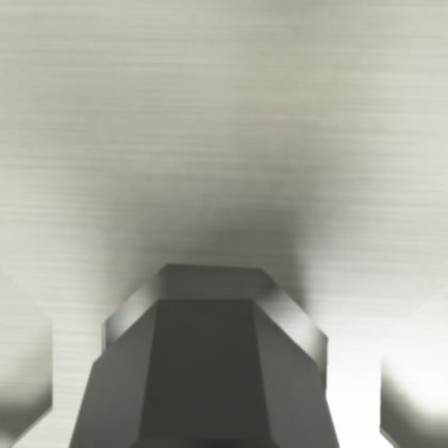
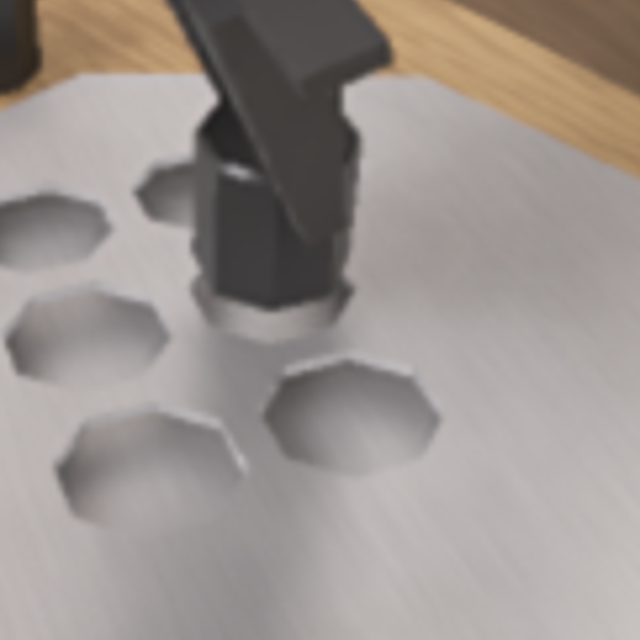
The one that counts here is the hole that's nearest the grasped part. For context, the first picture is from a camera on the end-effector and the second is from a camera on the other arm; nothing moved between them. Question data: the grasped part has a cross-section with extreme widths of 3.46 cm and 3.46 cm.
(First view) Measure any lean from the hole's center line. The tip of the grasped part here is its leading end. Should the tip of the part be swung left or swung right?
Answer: It should be swung right.
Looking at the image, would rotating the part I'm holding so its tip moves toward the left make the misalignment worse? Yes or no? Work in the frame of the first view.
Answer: Yes
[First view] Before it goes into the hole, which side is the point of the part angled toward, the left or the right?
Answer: It's angled toward the left.
